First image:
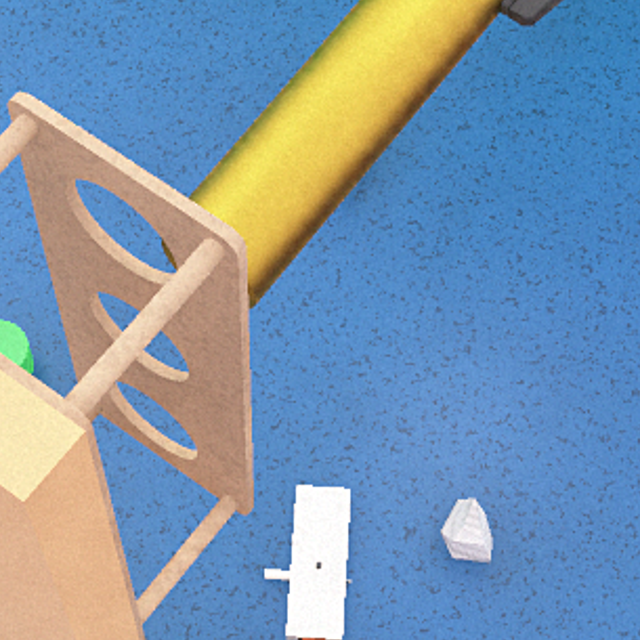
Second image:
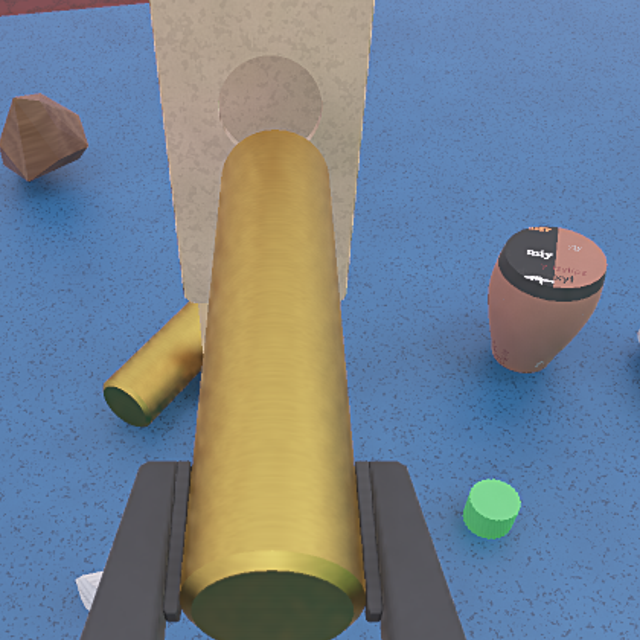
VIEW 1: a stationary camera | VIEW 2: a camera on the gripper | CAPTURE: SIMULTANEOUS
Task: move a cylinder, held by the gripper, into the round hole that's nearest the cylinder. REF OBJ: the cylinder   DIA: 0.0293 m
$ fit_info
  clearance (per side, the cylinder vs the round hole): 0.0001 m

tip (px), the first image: [202, 273]
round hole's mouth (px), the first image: [147, 328]
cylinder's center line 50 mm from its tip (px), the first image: [326, 128]
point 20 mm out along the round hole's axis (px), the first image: [200, 267]
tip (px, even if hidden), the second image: [275, 179]
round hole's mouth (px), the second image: [270, 109]
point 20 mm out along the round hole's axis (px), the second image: [269, 146]
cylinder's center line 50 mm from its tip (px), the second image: [274, 290]
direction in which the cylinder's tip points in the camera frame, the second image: [0.01, -0.75, 0.66]
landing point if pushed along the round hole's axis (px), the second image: [275, 136]
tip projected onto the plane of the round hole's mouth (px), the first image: [144, 340]
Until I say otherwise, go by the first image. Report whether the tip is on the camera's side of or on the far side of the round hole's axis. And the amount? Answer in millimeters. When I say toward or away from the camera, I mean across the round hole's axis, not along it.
far side, 8.0 mm
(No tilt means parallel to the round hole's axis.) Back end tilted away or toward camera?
toward
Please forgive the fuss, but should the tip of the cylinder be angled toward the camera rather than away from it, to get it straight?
Yes
